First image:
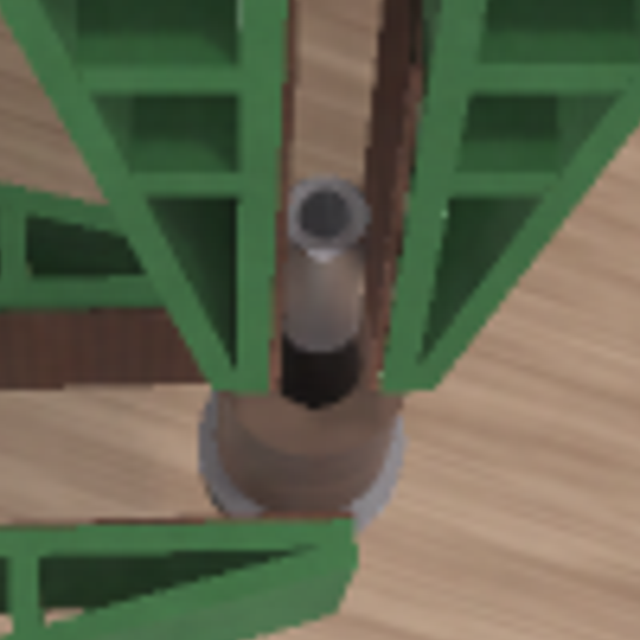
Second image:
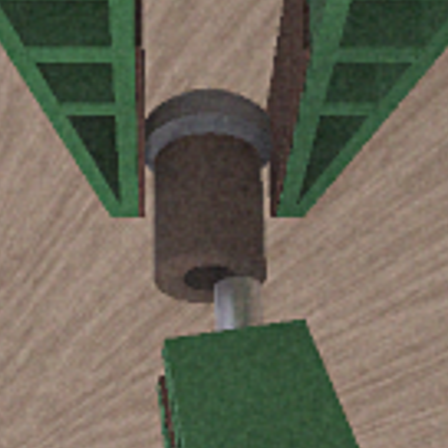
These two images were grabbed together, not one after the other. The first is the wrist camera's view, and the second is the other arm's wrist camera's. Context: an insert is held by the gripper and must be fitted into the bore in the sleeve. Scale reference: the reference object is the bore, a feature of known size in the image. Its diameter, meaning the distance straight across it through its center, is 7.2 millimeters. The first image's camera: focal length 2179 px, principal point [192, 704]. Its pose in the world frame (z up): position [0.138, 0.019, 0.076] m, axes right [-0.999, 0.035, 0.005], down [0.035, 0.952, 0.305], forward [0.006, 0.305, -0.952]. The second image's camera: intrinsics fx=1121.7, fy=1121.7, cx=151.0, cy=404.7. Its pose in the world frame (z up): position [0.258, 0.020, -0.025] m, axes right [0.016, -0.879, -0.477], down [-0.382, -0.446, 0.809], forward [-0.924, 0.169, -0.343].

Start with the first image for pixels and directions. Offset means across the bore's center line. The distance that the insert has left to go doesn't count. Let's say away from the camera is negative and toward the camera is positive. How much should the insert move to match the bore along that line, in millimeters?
+4 mm
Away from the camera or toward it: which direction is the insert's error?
Away from the camera.
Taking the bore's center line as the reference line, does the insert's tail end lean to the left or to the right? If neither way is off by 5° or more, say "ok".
ok
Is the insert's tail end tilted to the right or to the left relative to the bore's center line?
Left
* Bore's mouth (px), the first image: [314, 364]
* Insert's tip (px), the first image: [320, 314]
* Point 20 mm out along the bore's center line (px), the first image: [331, 264]
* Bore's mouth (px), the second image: [209, 278]
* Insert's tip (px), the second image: [237, 288]
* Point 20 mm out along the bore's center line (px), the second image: [213, 420]
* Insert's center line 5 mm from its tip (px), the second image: [239, 322]
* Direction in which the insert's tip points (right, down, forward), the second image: [-0.03, -0.91, 0.41]
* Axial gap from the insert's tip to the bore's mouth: 0.001 m
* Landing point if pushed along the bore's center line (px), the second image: [237, 280]
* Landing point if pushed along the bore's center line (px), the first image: [319, 319]
